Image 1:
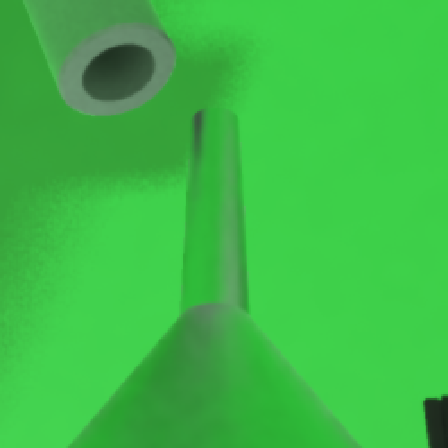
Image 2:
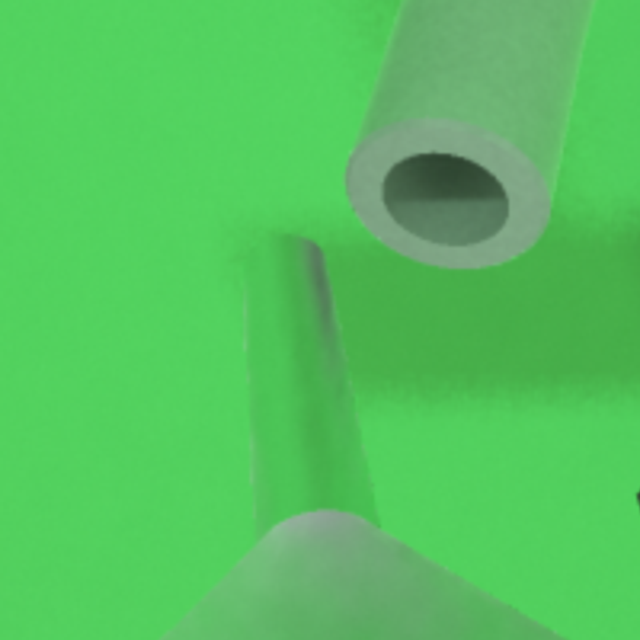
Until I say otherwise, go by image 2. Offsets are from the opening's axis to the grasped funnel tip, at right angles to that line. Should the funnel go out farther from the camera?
No
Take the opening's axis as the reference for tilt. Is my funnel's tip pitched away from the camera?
Yes.
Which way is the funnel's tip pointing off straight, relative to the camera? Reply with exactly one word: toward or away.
away
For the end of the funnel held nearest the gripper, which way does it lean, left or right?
right
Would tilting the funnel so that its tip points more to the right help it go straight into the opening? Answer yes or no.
yes
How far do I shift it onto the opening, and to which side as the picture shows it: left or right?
8.3 mm to the right
